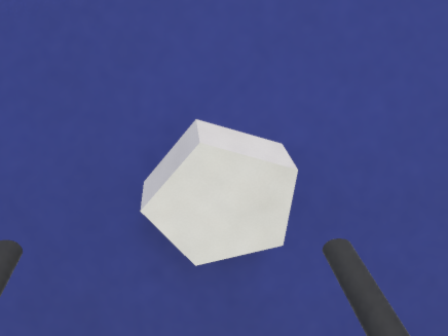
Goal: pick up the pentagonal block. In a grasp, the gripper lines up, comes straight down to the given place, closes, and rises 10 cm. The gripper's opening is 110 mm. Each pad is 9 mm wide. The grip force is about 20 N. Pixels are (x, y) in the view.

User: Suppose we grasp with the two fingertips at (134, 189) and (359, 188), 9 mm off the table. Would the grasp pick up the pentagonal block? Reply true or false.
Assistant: true
